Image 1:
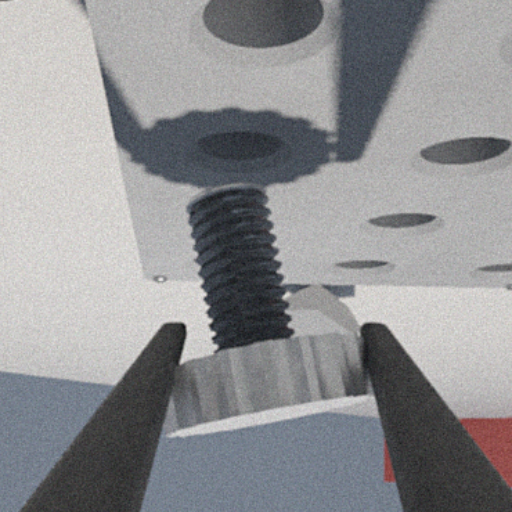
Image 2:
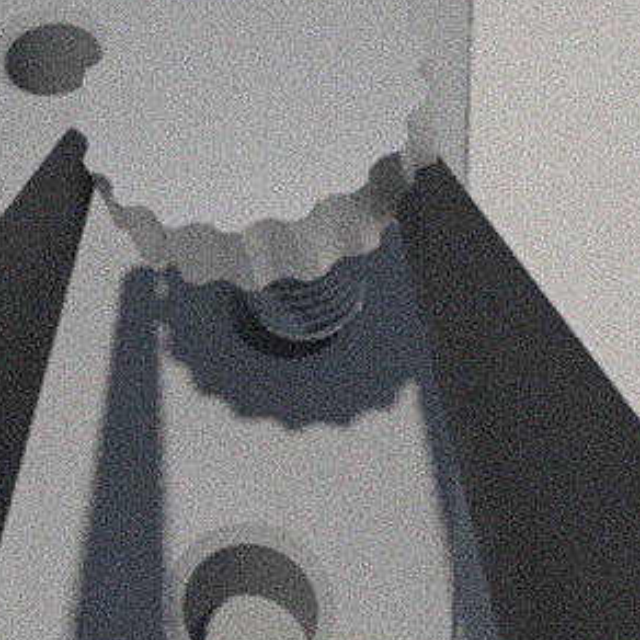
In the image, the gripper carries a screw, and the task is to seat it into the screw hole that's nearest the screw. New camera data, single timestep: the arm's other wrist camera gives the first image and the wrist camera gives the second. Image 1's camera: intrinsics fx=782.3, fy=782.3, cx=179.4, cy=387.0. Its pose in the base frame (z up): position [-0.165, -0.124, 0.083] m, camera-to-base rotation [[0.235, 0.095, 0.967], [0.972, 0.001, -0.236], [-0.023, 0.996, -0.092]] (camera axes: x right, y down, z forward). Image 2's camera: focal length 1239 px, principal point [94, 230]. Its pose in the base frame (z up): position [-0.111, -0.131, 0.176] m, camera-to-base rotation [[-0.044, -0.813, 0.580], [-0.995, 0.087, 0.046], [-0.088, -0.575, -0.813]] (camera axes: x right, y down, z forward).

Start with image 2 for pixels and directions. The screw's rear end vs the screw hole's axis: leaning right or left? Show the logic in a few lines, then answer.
Tip at [307, 291]
30 mm back along its center line: [266, 153]
If it were straight, that would be at [320, 149]
The difference has a component of 54.2 px left
At about 8.86 px/mm, that's 54.2 / 8.86 = 6.1 mm
Its rear end leans asin(6.1 / 30) = 12° that way, so its tip points right
So: left

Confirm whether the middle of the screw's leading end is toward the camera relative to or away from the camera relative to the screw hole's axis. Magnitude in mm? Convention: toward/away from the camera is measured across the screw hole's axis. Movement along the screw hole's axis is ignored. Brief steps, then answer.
Image 2: tip at [307, 291], screw hole at [286, 300]
Image 1: tip at [225, 197], screw hole at [239, 153]
Let g be the gap along the axis, d the offset away from image 2's camera, and s the offset to the right in image 2
s ≈ 2.7 mm
In image 2 it looks 1.5 mm out along the axis: 0.53 g + 0.85 d - 0.01 s = 1.5
In image 1 it looks 7.9 mm out along the axis: 0.93 g + 0.37 d - 0.01 s = 7.9
Solving: g = 10.4 mm, d = -4.7 mm
So: toward, 4.7 mm

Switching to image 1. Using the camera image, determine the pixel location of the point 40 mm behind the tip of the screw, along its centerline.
[266, 405]

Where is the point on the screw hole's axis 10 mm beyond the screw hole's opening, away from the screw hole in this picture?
[238, 203]

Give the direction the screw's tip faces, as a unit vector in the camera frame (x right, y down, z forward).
[-0.18, -0.98, 0.12]

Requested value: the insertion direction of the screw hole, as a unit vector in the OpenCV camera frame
[0.02, -1.00, 0.09]

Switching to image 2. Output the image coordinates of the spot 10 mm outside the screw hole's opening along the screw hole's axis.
[289, 261]

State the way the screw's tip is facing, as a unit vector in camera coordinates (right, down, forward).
[0.29, 0.56, 0.77]

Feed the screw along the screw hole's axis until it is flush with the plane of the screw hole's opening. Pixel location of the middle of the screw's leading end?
[303, 331]

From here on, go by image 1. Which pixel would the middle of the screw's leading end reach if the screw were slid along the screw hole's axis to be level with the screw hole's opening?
[226, 143]

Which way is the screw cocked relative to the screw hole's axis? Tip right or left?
left

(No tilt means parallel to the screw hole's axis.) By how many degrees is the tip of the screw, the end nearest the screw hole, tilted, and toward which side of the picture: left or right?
12° to the left
